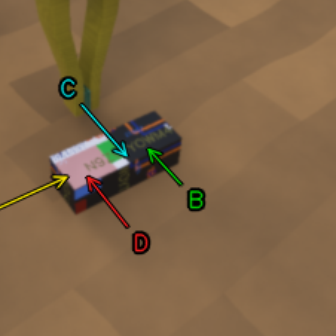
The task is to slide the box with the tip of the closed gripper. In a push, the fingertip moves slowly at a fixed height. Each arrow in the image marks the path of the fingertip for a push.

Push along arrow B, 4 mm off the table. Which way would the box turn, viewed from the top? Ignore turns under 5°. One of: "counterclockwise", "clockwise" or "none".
counterclockwise
